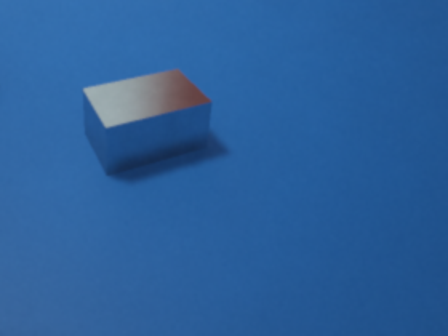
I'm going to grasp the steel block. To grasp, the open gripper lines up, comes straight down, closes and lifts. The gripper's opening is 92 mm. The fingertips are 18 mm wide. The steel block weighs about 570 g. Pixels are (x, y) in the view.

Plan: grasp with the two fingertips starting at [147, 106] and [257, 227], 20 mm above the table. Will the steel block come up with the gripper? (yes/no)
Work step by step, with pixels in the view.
Way in: a finger hits the steel block at [128, 90].
Answer: no
